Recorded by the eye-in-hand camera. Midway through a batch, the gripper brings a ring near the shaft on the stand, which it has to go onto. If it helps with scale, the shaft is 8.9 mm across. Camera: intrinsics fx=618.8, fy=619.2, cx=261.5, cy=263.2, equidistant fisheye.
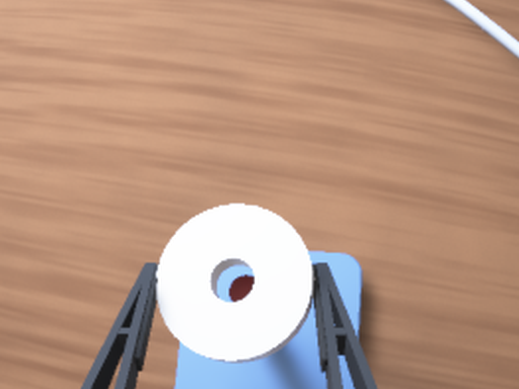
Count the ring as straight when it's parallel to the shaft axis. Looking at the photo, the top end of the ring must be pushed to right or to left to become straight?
right
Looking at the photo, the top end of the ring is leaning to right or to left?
left
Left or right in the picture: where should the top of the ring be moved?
Right
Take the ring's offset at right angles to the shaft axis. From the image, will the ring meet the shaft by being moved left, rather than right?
No
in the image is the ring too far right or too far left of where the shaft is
too far left
